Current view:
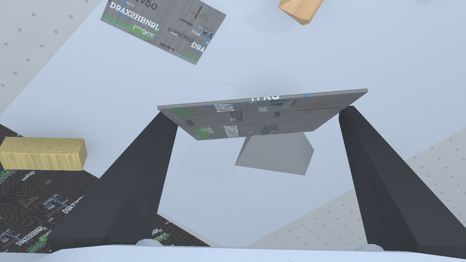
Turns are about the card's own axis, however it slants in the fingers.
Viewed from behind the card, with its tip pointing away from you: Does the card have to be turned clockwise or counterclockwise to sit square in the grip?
clockwise

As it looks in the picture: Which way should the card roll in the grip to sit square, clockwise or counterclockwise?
clockwise

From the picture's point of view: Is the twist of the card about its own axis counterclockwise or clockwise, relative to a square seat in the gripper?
counterclockwise

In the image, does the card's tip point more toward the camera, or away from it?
away
